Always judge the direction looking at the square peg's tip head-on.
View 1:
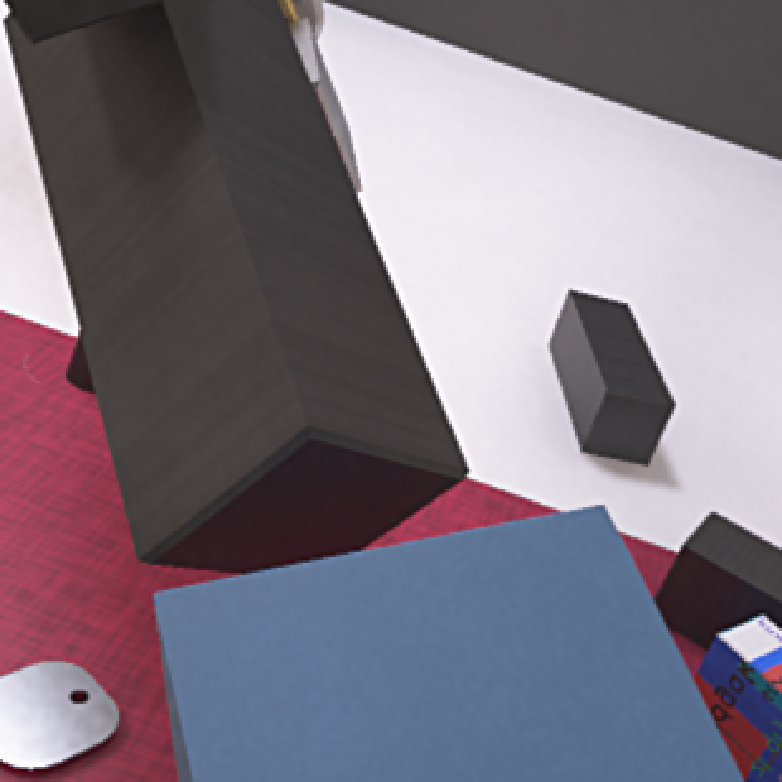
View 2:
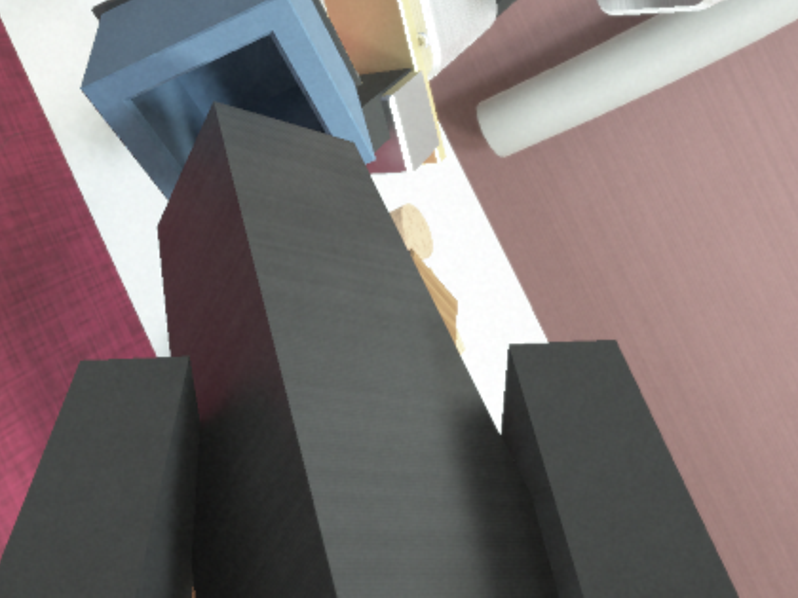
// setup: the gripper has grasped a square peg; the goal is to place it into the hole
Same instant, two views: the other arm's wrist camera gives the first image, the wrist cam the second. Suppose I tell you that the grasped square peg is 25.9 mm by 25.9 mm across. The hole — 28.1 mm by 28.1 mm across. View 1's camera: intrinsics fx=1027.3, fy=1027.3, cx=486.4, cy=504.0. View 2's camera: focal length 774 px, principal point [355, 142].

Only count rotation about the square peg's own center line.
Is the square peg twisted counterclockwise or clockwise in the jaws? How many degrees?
29 degrees counterclockwise

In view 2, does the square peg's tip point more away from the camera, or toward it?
Away
